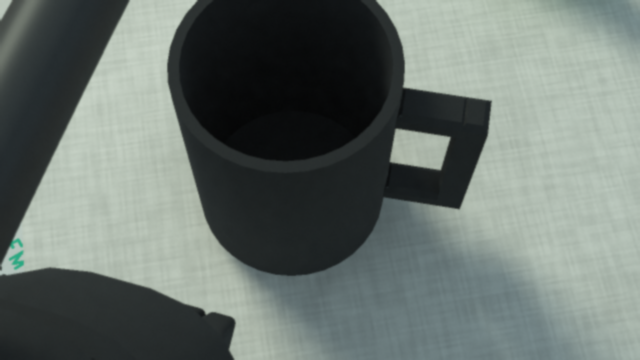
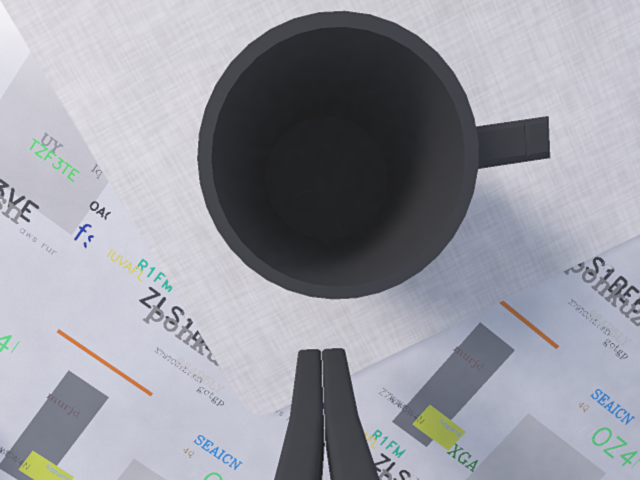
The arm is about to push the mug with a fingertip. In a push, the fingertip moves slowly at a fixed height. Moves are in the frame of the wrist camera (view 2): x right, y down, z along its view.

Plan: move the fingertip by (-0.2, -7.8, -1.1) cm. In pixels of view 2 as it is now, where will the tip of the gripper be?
(316, 170)

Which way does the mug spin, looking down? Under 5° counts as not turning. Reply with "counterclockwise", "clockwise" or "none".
clockwise

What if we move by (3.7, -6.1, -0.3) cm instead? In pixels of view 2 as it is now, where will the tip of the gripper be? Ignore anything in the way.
(415, 216)

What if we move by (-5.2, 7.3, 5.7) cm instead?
(232, 454)

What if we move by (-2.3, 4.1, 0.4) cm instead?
(266, 458)
